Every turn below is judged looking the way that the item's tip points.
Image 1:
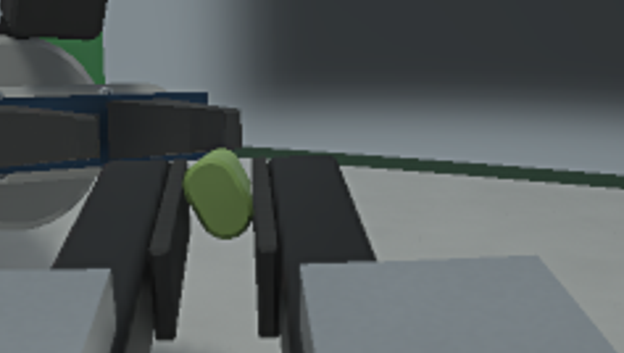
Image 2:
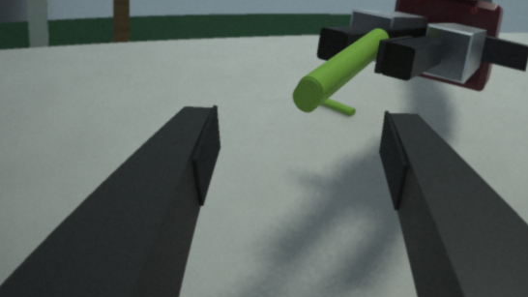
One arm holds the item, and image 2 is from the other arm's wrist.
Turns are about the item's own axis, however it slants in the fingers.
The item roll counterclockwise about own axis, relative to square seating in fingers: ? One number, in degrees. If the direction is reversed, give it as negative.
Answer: +27.7
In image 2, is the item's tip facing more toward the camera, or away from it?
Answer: Toward
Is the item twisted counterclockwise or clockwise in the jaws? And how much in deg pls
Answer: Counterclockwise, 27.7°
